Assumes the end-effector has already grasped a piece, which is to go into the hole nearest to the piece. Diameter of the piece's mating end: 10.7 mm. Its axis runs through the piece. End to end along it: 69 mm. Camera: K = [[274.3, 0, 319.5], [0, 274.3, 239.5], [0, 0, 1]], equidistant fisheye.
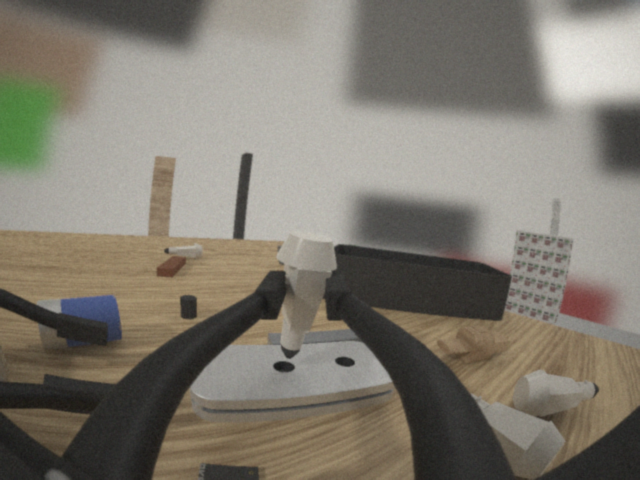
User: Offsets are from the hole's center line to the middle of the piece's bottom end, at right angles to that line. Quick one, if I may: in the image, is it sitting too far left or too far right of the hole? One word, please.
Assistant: right

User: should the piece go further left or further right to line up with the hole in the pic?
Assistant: further left

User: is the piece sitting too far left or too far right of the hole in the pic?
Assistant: too far right

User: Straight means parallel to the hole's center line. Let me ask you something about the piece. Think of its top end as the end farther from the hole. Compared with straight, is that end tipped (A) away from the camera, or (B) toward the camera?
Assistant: B

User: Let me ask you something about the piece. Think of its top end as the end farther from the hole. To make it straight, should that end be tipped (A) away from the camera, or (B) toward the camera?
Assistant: A

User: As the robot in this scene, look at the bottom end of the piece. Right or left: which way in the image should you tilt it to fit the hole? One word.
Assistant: right

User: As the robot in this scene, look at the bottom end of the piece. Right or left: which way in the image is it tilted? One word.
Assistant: left
